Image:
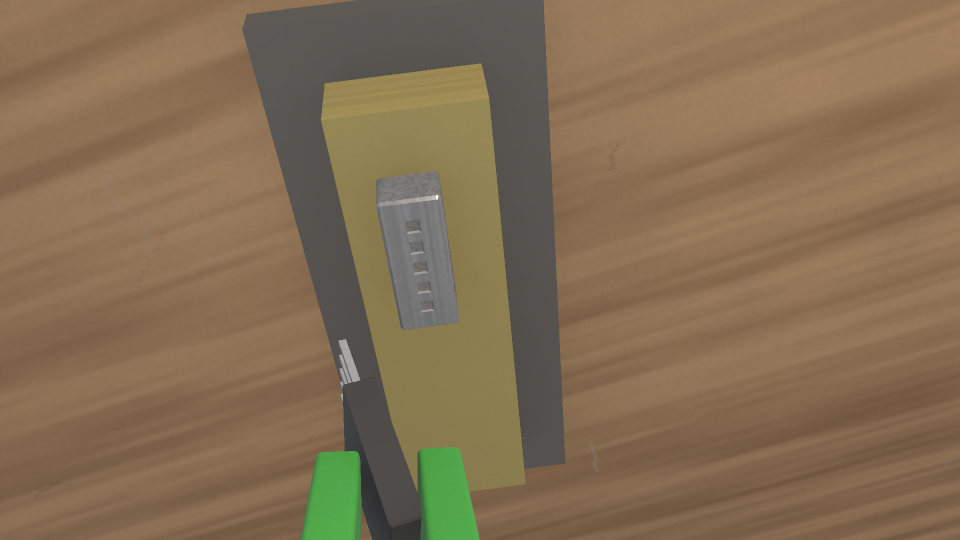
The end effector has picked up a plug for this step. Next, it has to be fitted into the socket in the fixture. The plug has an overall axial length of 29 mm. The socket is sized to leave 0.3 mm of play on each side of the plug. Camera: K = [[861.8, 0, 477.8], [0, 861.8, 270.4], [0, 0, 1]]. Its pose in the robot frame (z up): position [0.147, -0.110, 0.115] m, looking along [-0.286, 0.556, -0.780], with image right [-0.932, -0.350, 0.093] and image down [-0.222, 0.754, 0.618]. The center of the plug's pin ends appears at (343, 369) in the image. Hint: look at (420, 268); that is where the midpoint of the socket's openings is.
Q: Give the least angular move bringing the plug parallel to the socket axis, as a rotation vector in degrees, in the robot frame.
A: [6, 20, 0]
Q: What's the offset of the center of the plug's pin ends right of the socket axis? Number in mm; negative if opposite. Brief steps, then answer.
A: Tip at (343, 369), socket at (420, 268)
Gap along the axis ≈ 1.8 mm
Pushed straight in, it lands at (343, 361)
Its miss has a component of 77.1 px left
Scale that way ≈ 7.04 px/mm
Offset = 77.1 / 7.04 = 11.0 mm
So: -11.0
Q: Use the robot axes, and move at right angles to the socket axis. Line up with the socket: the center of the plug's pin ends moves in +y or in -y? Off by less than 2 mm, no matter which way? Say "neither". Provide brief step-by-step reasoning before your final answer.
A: Move right ≈ 10.9 mm, along [-0.96, -0.29, 0.00]
Move away from the camera ≈ -17.4 mm, along [-0.29, 0.96, 0.00]
y: 10.9 × -0.29 + -17.4 × 0.96 = -19.9 mm
So: -y
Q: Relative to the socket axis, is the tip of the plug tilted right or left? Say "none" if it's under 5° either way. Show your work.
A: Tip at (343, 369)
20 mm back along its center line: (383, 489)
If it were straight, that would be at (338, 479)
The difference has a component of 44.7 px right
At about 7.7 px/mm, that's 44.7 / 7.7 = 5.8 mm
Its back end leans asin(5.8 / 20) = 17° that way, so its tip points left
So: Left
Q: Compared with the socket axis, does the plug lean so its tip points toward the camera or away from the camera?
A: Toward
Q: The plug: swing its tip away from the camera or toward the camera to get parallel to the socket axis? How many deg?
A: Away, 12°
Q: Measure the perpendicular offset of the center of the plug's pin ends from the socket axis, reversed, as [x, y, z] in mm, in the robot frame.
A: [-5.4, -19.9, 0.0]
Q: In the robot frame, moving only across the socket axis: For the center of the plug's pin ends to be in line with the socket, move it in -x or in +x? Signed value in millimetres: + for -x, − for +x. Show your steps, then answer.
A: Move right ≈ 10.9 mm, along [-0.96, -0.29, 0.00]
Move away from the camera ≈ -17.4 mm, along [-0.29, 0.96, 0.00]
x: 10.9 × -0.96 + -17.4 × -0.29 = -5.4 mm
So: +5.4
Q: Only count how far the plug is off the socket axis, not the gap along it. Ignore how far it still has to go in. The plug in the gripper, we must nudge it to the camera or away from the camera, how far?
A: To the camera, 17.4 mm.
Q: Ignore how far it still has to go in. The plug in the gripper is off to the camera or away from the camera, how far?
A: Away from the camera, 17.4 mm.
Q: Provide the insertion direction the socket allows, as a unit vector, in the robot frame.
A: [0.00, 0.00, -1.00]
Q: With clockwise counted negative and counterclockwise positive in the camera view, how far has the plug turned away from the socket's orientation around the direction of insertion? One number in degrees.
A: -8°
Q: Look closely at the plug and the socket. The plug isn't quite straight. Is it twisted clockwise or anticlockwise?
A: clockwise
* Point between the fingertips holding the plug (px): (389, 480)
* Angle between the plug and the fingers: 42°
